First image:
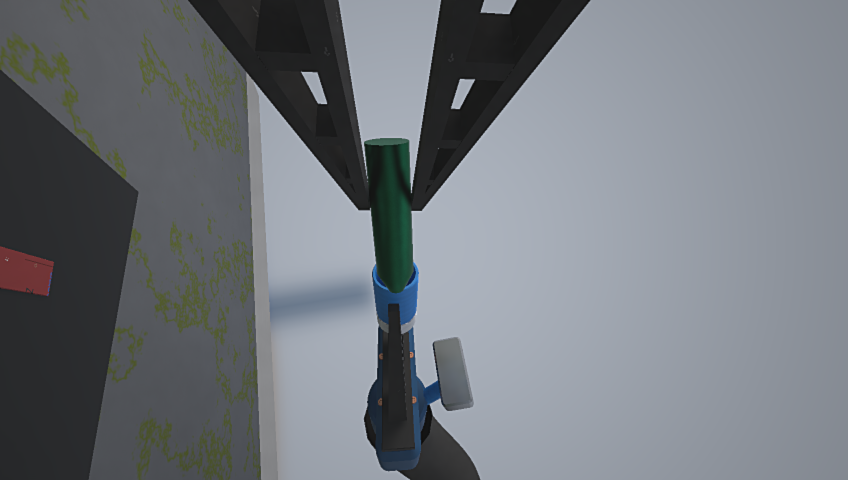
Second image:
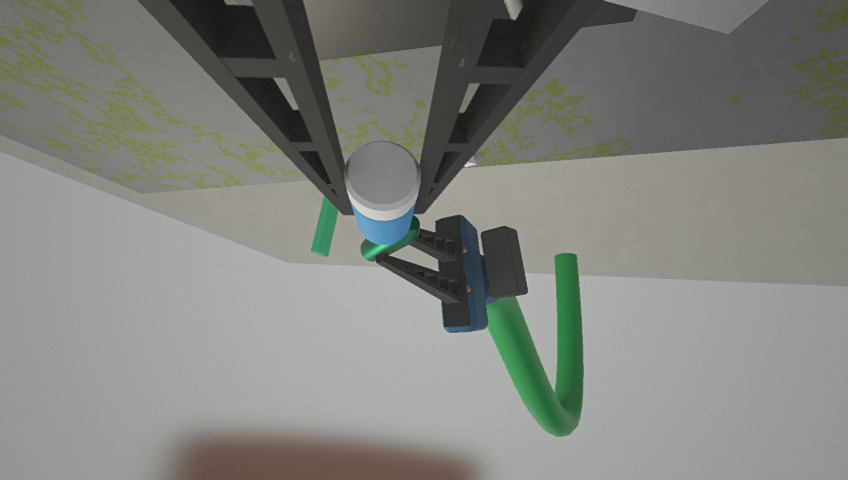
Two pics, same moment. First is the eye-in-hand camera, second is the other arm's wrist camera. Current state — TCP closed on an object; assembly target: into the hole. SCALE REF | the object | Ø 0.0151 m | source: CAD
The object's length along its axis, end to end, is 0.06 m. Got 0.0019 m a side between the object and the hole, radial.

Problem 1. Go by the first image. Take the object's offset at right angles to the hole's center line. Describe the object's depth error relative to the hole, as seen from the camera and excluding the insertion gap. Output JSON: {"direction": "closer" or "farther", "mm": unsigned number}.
{"direction": "closer", "mm": 12}
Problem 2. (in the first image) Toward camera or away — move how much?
12 mm away from the camera.
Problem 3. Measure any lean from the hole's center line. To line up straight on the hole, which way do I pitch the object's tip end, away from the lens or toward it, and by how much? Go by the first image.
Away from the lens, 19°
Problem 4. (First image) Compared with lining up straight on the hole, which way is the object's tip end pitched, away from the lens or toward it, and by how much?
Toward the lens, 19°
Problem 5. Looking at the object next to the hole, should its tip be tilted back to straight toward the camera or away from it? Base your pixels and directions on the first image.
Its tip should be tilted back away from the camera.
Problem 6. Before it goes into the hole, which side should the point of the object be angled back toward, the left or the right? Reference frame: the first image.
It should be angled back toward the left.
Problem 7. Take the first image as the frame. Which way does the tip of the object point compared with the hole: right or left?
Right
